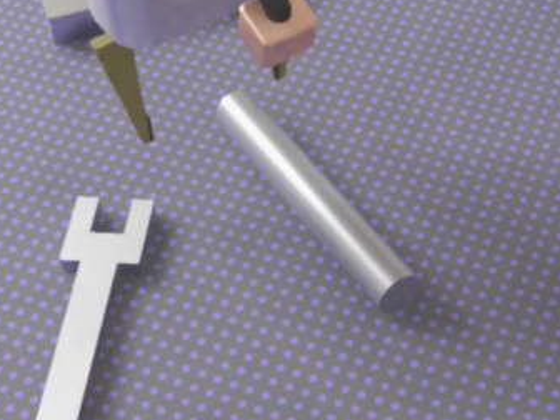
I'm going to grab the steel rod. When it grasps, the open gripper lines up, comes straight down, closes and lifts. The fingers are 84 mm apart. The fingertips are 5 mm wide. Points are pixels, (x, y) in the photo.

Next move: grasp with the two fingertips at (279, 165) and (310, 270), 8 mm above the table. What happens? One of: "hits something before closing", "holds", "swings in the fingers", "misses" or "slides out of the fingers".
hits something before closing
